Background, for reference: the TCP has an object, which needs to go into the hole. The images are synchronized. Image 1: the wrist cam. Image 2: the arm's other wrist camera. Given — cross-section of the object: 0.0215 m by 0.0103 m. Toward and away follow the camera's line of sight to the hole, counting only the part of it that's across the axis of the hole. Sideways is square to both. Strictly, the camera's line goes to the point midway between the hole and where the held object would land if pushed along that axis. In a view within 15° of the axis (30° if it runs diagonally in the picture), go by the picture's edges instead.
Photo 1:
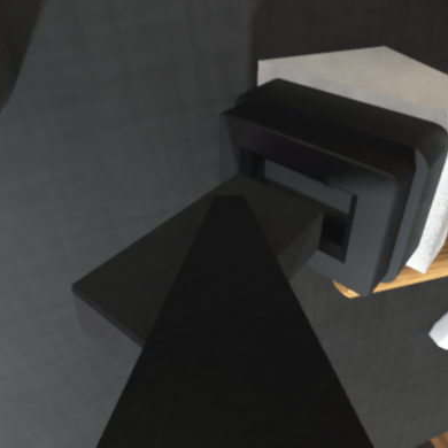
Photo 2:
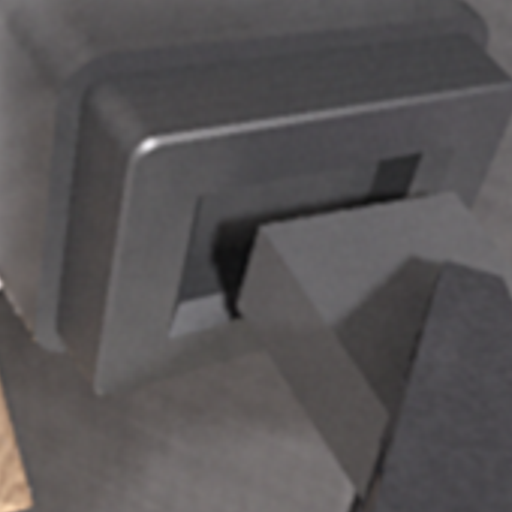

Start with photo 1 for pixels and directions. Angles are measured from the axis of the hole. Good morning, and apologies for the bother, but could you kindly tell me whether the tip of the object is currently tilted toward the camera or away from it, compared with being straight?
Away

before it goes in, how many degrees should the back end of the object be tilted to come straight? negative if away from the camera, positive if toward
-3°

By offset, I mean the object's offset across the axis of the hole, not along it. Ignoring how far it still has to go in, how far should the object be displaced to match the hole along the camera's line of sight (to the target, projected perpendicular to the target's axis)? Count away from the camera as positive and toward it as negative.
-2 mm

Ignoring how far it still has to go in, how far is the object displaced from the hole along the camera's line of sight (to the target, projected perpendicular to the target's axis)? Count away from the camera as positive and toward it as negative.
+2 mm
